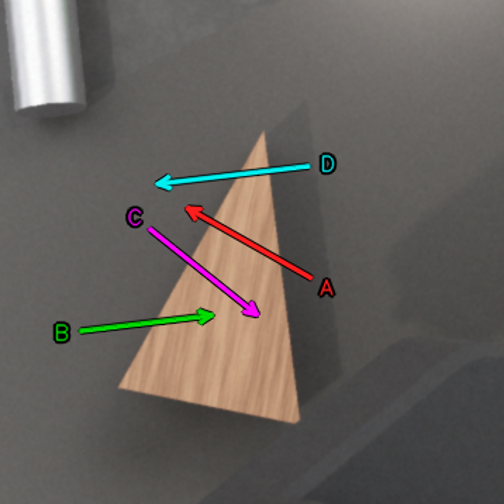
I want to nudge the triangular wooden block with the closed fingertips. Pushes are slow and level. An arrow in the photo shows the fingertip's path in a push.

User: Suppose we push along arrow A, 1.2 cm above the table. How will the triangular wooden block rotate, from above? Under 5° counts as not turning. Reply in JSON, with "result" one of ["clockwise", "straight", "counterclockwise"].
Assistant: {"result": "counterclockwise"}

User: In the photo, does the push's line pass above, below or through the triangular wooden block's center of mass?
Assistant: Above it

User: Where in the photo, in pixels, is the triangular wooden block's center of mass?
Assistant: [224, 313]

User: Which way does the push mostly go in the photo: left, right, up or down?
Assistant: left
